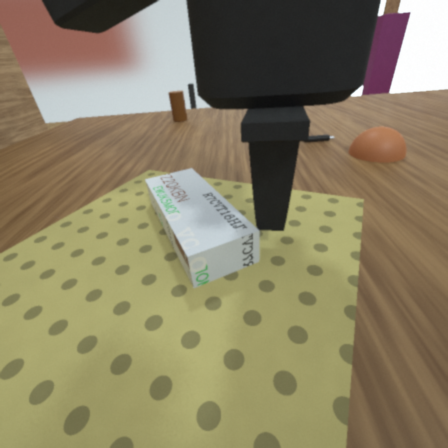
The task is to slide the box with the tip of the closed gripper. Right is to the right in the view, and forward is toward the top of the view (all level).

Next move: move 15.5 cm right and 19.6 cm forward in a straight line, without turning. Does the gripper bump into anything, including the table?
Yes.
